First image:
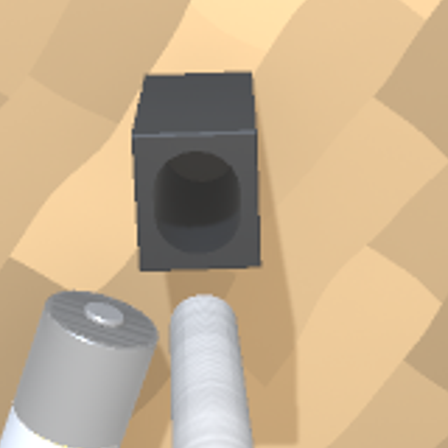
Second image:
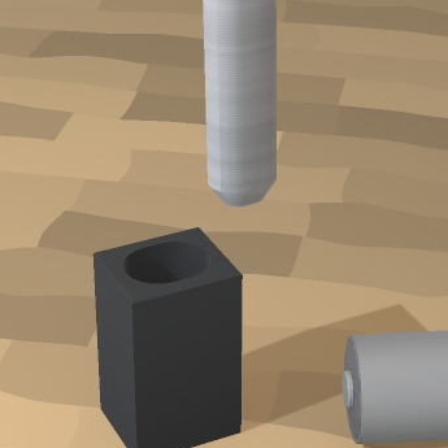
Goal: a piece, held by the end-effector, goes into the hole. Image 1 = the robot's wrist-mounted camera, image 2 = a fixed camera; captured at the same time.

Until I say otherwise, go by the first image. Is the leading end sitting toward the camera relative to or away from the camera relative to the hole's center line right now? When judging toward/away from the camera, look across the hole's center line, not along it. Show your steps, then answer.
The first image: leading end at [202, 325], hole at [197, 203]
The second image: leading end at [242, 198], hole at [166, 262]
Let g be the gap along the axis, d the offset away from the first image's camera, and s the offset to the right in the first image
s ≈ 1.6 mm
In the first image it looks 18.0 mm out along the axis: 0.33 g + 0.94 d - 0.01 s = 18.0
In the second image it looks 11.7 mm out along the axis: 0.85 g + 0.17 d + 0.51 s = 11.7
Solving: g = 9.6 mm, d = 15.8 mm
=> Away
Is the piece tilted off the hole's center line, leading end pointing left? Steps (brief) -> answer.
Leading end at [202, 325]
30 mm back along its center line: [210, 422]
If it were straight, that would be at [199, 423]
The difference has a component of 11.0 px right
At about 7.85 px/mm, that's 11.0 / 7.85 = 1.4 mm
Its back end leans asin(1.4 / 30) = 3° that way, so its leading end points left
=> Yes
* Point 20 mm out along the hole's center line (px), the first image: [194, 251]
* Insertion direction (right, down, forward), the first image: [-0.02, -0.31, 0.95]
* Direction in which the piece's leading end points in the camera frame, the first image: [-0.07, -0.31, 0.95]
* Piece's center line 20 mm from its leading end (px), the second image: [241, 100]
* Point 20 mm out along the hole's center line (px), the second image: [164, 168]
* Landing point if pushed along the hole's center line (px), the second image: [242, 242]
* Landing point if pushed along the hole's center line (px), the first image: [203, 299]
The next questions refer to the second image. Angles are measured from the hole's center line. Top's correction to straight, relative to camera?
2° toward the camera.
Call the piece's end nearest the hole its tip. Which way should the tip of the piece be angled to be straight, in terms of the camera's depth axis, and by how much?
Away from the camera, 2°
